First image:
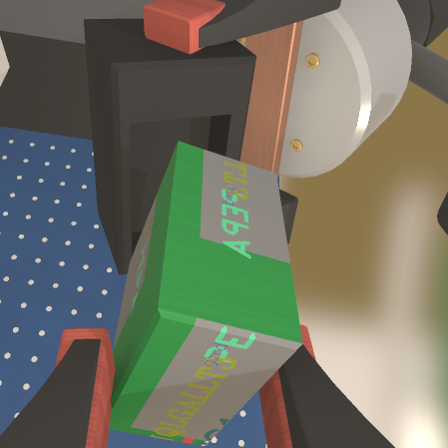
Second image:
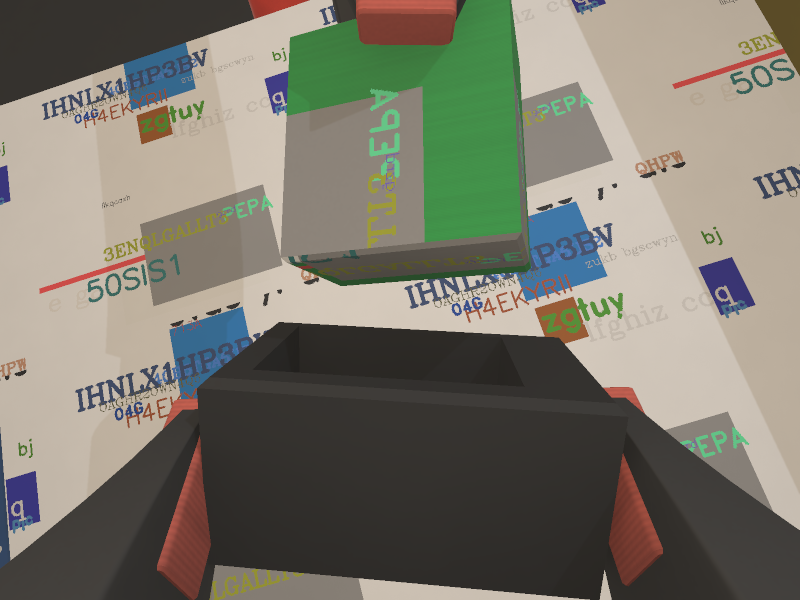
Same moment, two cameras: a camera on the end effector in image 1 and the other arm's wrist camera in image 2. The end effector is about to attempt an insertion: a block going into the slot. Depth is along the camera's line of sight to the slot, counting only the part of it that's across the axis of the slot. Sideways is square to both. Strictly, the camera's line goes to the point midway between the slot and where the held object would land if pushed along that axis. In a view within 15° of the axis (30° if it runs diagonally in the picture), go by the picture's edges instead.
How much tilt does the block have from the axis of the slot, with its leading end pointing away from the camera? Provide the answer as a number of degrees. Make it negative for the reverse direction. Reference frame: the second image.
-23

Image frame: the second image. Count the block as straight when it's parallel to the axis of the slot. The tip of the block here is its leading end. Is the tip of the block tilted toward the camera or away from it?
toward

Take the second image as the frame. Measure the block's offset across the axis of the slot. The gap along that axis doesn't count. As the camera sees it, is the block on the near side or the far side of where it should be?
the far side

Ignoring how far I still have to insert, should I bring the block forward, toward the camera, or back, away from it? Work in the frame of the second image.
I should bring it forward.

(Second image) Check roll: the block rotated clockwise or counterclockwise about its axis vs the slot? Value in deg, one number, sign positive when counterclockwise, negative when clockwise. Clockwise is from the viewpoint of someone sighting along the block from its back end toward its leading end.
-15

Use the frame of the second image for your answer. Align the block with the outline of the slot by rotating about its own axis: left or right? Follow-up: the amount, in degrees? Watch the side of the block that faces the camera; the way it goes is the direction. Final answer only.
15° right

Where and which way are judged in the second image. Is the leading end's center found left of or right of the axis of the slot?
Right

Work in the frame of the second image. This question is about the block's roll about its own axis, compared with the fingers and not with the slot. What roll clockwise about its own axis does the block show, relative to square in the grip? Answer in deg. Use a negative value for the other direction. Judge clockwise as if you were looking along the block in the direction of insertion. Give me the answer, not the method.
19
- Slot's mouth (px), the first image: (177, 192)
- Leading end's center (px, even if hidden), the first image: (196, 220)
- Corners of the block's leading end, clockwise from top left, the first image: (180, 142), (271, 173), (208, 279), (133, 259)
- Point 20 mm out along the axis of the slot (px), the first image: (202, 235)
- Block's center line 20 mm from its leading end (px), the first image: (193, 278)
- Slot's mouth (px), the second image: (393, 351)
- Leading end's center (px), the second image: (411, 267)
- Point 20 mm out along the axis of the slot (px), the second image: (396, 251)
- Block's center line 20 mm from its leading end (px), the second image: (411, 170)
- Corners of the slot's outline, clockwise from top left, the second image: (252, 369), (298, 326), (501, 337), (524, 386)
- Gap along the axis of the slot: 17.0 mm
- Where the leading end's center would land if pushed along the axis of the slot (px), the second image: (408, 350)
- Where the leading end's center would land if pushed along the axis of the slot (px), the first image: (175, 184)

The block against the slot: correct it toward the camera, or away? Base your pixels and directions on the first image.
away

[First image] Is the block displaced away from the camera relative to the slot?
No

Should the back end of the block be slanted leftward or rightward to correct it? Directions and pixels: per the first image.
It should be slanted rightward.

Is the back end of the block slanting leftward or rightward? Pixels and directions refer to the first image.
It slants leftward.
